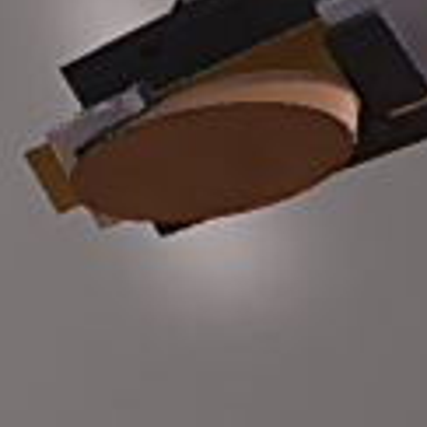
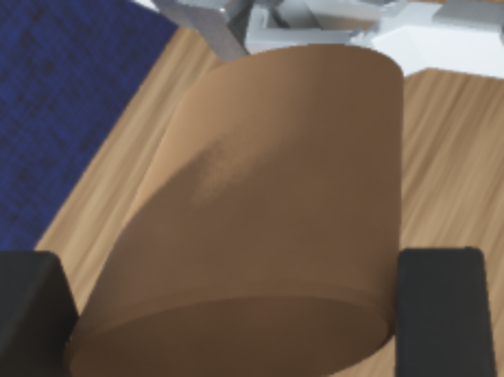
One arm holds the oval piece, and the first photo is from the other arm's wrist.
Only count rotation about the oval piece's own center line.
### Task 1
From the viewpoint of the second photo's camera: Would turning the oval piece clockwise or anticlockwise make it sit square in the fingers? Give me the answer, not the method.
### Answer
Clockwise
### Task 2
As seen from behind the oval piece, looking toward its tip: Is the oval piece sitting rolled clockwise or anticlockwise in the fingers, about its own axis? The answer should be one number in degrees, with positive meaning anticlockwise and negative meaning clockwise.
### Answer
12
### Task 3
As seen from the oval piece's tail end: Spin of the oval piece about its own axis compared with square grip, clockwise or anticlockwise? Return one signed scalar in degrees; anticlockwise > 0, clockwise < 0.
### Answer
12
